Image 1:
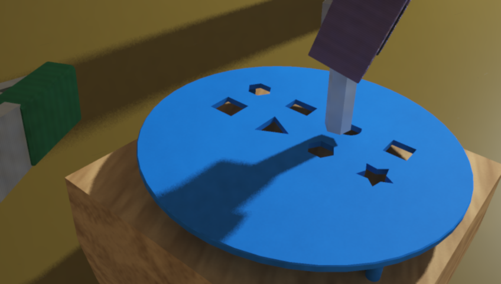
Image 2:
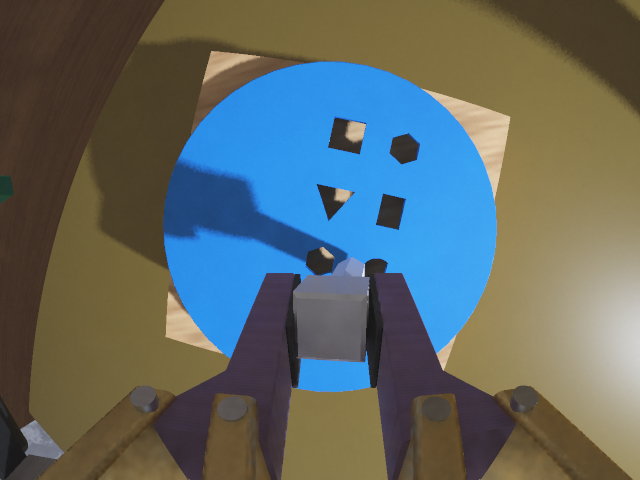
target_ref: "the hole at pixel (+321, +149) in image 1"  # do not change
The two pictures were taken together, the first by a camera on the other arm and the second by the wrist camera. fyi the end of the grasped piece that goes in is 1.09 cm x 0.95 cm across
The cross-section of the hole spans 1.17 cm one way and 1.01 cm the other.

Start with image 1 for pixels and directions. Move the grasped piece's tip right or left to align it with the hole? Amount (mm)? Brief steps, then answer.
Tip at [337, 126], hole at [321, 149]
Gap along the axis ≈ 5.1 mm
Pushed straight in, it lands at [335, 136]
Its miss has a component of 12.1 px right
Scale that way ≈ 2.51 px/mm
Offset = 12.1 / 2.51 = 4.8 mm
So: left, 4.8 mm

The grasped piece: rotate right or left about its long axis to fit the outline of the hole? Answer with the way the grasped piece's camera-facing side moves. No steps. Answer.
left

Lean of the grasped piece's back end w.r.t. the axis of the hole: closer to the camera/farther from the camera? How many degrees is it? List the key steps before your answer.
Tip at [337, 126]
20 mm back along its center line: [342, 85]
If it were straight, that would be at [345, 82]
The difference has a component of 2.7 px closer to the camera
At about 1.2 px/mm, that's 2.7 / 1.2 = 2.3 mm
Its back end leans asin(2.3 / 20) = 7° that way, so its tip points farther from the camera
So: closer, 7°

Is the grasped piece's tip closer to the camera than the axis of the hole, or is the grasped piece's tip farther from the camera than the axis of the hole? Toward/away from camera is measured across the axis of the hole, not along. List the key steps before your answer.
Image 1: tip at [337, 126], hole at [321, 149]
Image 2: tip at [351, 271], hole at [319, 262]
Let g be the gap along the axis, d the offset away from image 1's camera, and s the offset to the right in image 1
s ≈ 4.8 mm
In image 1 it looks 10.2 mm out along the axis: 0.82 g + 0.57 d - 0.01 s = 10.2
In image 2 it looks 11.8 mm across the axis (right is positive): 0.9 d + 0.43 s = 11.8
Solving: g = 5.0 mm, d = 10.8 mm
So: farther
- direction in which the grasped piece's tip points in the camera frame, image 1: [0.03, 0.76, 0.65]
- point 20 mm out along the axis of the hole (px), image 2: [316, 276]
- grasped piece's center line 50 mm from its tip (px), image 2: [332, 320]
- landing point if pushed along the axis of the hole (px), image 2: [350, 267]

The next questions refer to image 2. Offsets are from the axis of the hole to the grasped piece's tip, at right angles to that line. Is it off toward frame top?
No
